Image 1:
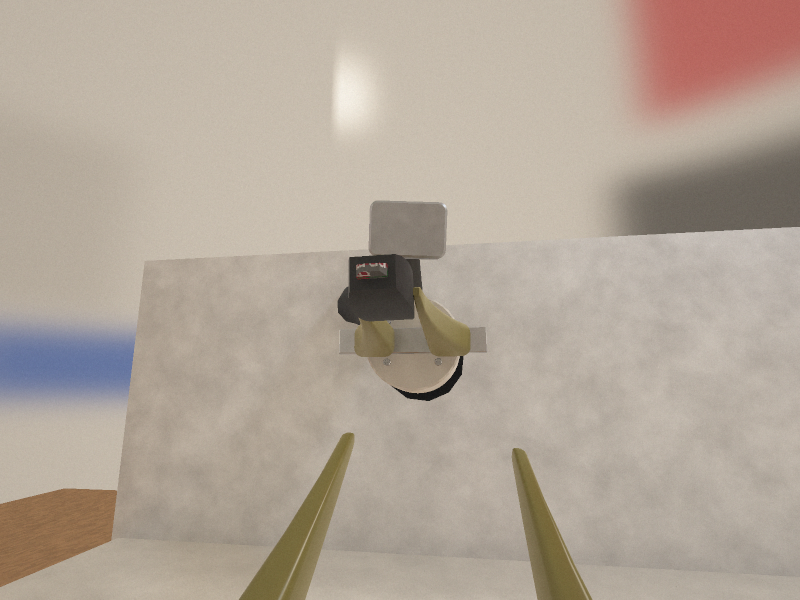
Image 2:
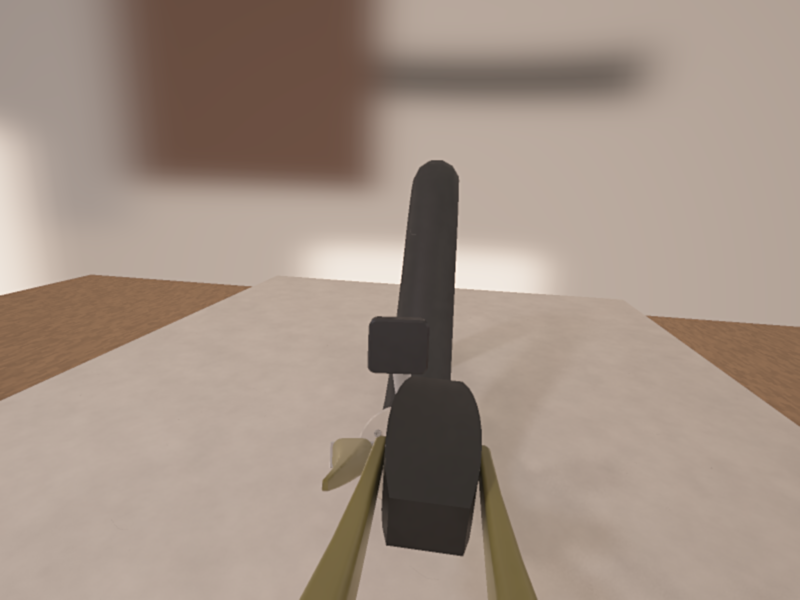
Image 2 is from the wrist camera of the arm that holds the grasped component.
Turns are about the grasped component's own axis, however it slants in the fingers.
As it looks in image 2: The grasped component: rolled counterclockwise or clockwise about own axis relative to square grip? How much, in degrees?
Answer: 1.9° clockwise
